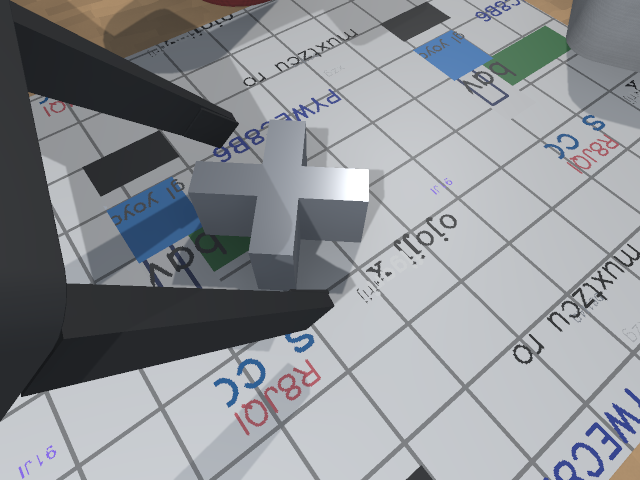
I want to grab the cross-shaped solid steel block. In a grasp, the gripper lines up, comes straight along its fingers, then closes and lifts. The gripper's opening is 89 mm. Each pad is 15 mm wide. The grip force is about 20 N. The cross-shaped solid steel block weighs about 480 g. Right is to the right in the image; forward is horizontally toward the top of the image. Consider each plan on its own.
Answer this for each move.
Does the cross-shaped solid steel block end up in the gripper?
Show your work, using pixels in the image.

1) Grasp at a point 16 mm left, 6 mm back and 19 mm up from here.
Open fingertips: (182, 113) and (264, 294)
Their height above the table: 41 mm
Way in: clear.
Between the pads: nothing. They close 6 mm short of it.
Answer: No

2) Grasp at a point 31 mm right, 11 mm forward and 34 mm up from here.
Open fingertips: (296, 56) and (416, 226)
Their height above the table: 57 mm
Way in: clear.
Between the pads: nothing. They close 28 mm to the side of it.
Answer: No
